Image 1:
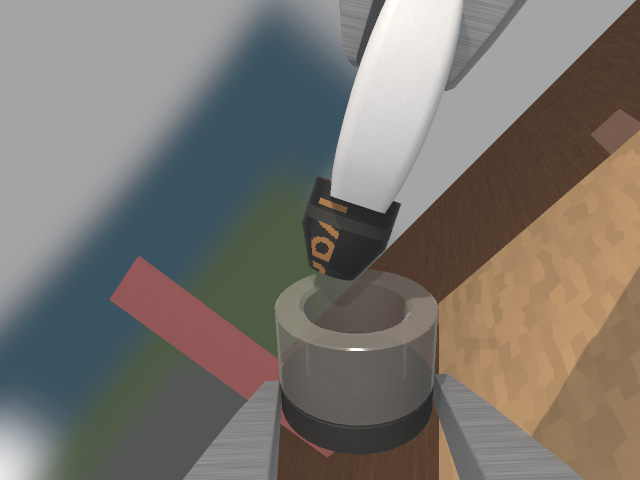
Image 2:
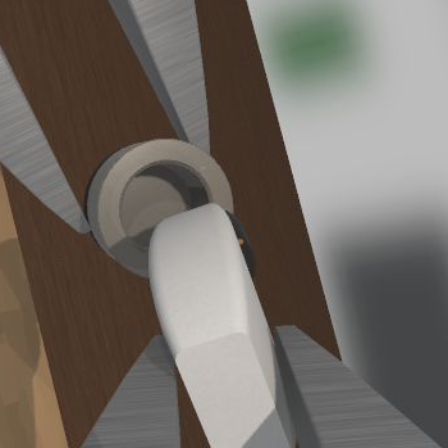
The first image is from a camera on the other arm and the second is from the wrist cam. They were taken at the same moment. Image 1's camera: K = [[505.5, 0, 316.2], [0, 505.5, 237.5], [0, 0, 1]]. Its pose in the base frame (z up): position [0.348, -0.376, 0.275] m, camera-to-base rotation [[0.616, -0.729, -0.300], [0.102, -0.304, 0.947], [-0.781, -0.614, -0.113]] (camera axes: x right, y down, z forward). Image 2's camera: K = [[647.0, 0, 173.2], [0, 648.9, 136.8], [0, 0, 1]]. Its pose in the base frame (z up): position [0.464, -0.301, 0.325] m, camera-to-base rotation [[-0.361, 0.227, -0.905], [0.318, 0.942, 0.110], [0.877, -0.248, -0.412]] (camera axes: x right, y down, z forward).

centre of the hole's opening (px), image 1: x=355, y=302
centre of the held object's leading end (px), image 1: x=331, y=271
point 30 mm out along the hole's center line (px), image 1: x=354, y=184
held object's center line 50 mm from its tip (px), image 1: x=395, y=80
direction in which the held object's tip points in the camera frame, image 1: [-0.31, 0.94, 0.14]
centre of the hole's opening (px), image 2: x=167, y=209
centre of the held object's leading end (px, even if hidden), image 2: x=202, y=229
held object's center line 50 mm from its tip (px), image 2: x=222, y=336
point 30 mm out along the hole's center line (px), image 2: x=199, y=215
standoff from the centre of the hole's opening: 4.4 mm
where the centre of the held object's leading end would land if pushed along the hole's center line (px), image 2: x=197, y=227
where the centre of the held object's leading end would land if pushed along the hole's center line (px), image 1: x=331, y=287
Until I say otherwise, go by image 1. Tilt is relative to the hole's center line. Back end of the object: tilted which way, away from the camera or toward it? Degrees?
Away from the camera, 15°
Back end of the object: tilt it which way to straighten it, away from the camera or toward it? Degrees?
Toward the camera, 15°
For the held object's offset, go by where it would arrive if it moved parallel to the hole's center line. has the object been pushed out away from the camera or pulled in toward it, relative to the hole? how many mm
pushed out away from the camera, 8.5 mm
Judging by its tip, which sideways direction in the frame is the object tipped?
Left
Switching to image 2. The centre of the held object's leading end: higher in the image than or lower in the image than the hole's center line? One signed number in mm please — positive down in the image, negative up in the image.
3.0
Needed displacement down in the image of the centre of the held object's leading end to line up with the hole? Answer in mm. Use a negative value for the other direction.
-3.0
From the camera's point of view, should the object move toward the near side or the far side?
Toward the near side.
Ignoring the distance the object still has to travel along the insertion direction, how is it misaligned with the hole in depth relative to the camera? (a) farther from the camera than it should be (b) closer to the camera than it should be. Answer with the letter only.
a
